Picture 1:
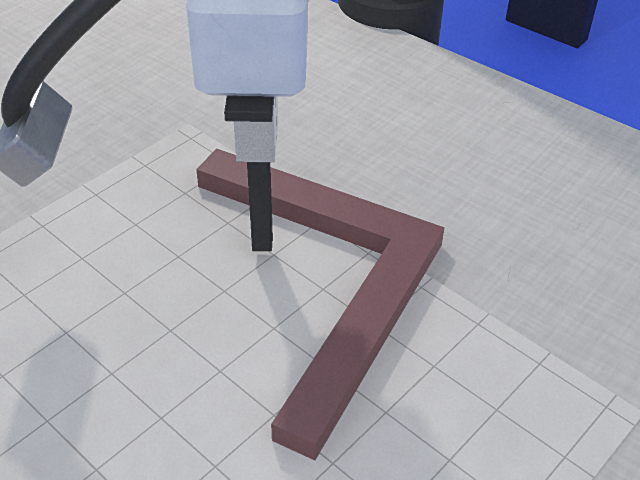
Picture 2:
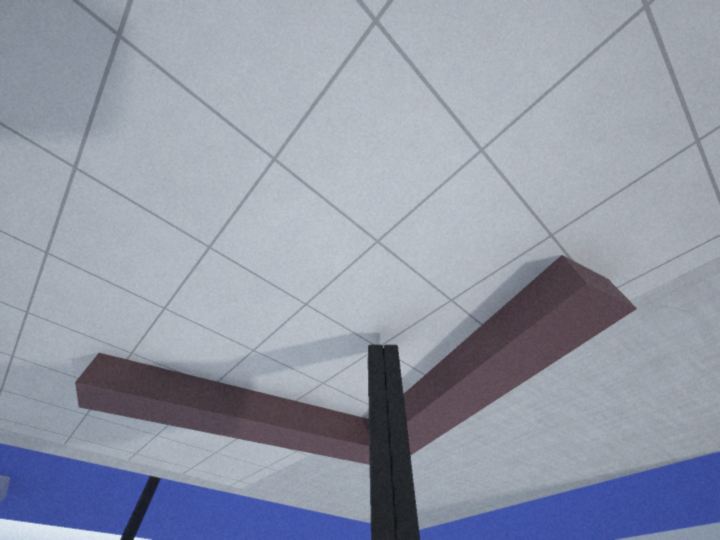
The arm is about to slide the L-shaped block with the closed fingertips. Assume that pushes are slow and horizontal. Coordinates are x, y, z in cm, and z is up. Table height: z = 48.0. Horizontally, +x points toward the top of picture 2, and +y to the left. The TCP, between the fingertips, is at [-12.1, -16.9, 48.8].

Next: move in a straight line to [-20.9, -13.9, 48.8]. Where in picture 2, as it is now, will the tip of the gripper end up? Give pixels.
[325, 441]

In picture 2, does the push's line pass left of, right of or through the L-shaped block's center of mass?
Through it

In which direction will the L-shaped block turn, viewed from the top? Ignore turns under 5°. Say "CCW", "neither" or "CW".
neither

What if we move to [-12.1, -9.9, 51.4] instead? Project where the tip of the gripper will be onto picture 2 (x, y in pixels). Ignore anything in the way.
[186, 415]
